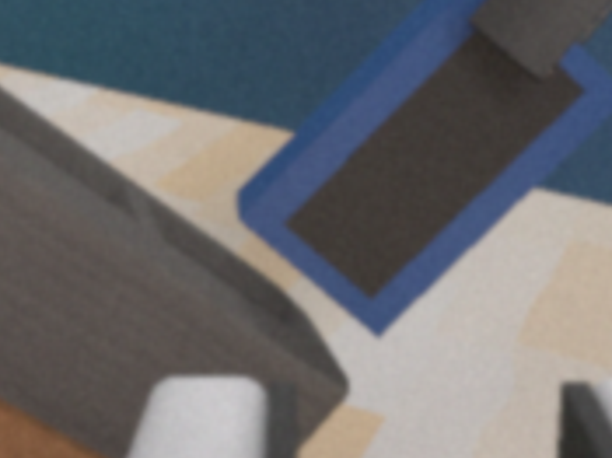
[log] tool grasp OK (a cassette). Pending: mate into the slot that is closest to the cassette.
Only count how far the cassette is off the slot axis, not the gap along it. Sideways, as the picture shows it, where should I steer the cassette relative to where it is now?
Further left
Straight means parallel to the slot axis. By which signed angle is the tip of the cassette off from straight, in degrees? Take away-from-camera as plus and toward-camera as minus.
+6°
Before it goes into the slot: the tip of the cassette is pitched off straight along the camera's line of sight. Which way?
Away from the lens
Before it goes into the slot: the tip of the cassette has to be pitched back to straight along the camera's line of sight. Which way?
Toward the lens
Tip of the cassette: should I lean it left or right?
Right.
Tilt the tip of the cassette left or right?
Right
